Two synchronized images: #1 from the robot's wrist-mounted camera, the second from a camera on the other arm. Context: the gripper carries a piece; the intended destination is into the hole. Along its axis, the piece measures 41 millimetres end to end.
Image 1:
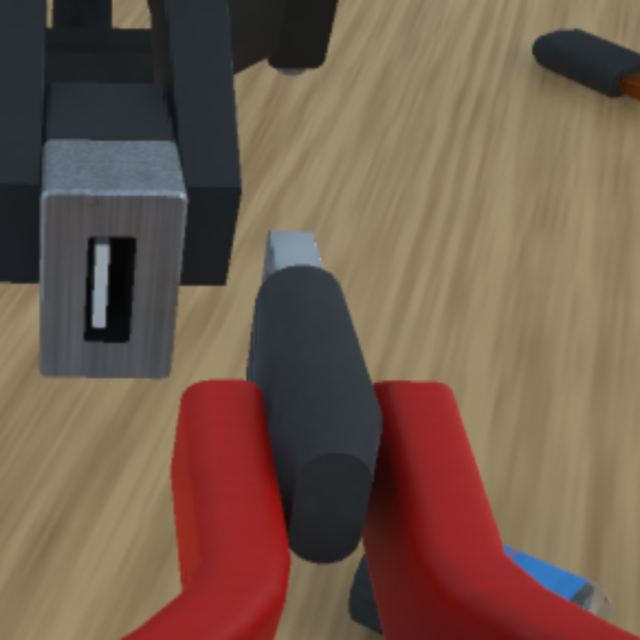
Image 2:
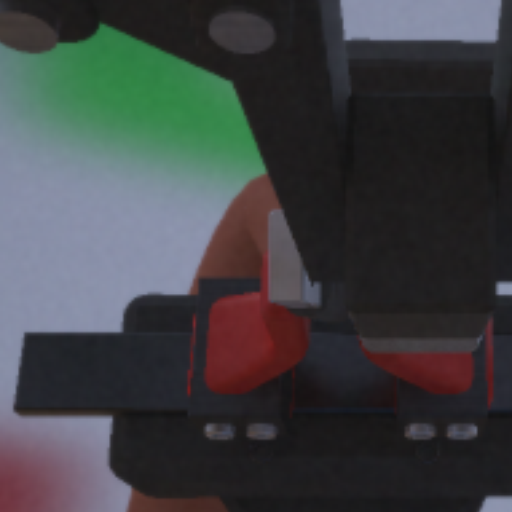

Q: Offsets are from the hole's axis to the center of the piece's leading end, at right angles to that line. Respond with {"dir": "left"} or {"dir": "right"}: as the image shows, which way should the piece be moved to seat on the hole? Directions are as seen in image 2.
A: {"dir": "right"}
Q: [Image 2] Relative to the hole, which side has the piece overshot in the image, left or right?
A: Left
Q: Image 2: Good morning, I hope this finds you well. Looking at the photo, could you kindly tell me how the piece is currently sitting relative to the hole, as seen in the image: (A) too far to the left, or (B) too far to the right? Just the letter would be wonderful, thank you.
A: A
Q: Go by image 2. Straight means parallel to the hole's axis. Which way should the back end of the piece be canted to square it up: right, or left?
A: It should be canted left.
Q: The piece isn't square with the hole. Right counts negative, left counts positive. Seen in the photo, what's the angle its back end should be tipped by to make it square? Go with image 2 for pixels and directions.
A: 4.9°
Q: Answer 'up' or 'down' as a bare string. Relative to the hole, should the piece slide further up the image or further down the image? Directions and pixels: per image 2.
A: down
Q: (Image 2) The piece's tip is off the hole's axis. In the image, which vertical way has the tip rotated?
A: Down
